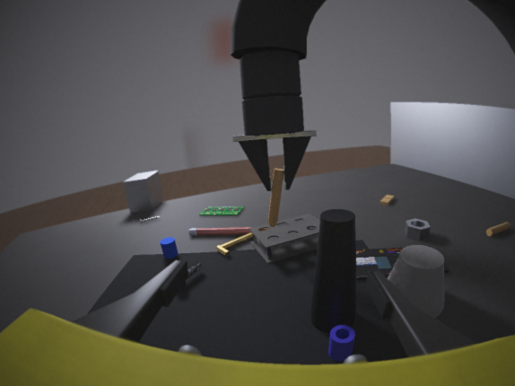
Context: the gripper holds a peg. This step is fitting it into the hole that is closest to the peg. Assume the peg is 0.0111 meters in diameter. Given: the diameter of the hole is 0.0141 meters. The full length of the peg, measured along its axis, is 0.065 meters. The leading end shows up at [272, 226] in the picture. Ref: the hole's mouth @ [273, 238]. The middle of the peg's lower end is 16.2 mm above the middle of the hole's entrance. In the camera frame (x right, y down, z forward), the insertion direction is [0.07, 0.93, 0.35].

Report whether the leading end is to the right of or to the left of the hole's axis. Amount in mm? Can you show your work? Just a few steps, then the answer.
Leading end at [272, 226], hole at [273, 238]
Gap along the axis ≈ 16.2 mm
Pushed straight in, it lands at [273, 238]
Its miss has a component of 0.0 px right
Scale that way ≈ 0.85 px/mm
Offset = 0.0 / 0.85 = 0.0 mm
So: 0.0 mm

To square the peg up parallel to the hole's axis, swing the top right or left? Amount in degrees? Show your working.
Leading end at [272, 226]
50 mm back along its center line: [277, 183]
If it were straight, that would be at [268, 183]
The difference has a component of 8.6 px right
At about 0.92 px/mm, that's 8.6 / 0.92 = 9.3 mm
Its top leans asin(9.3 / 50) = 11° that way, so its leading end points left
So: left, 11°

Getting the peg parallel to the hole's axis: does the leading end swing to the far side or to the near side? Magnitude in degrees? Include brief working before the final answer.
If it were straight, the peg would be seen about 66° from end-on
It's seen about 69° from end-on
Its top leans 69 - 66 = 3° to the far side, so its leading end points to the near side
So: far side, 3°
